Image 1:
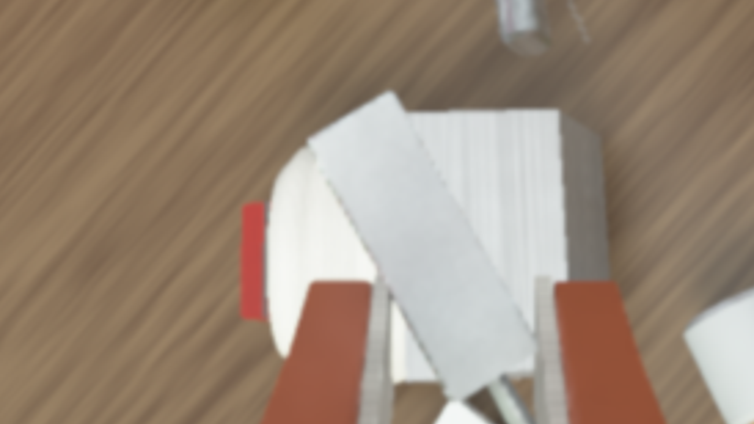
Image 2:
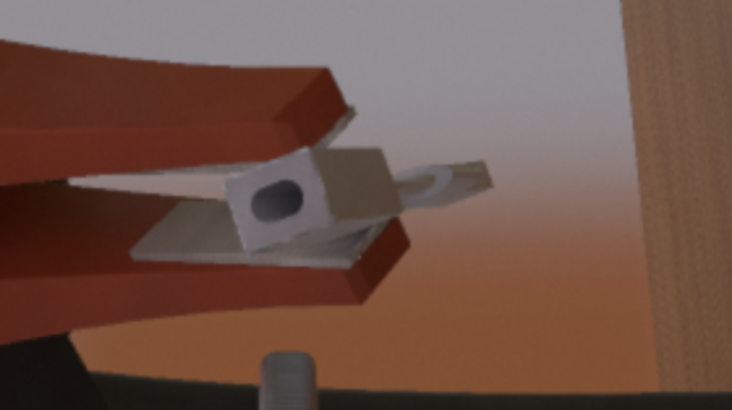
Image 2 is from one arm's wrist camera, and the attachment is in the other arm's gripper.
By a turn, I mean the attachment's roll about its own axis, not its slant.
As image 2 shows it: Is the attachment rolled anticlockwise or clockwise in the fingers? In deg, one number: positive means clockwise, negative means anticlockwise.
-5
